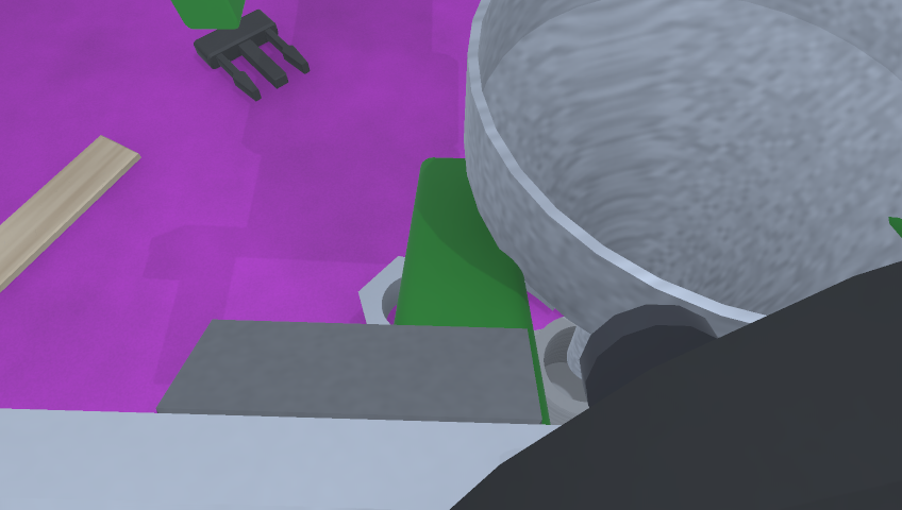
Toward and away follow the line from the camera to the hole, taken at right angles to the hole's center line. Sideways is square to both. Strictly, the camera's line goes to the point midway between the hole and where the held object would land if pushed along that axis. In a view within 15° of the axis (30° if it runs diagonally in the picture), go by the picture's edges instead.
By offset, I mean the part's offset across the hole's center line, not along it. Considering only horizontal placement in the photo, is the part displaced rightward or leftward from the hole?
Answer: It's displaced rightward.
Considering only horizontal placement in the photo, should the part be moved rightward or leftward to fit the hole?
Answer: It should be moved leftward.
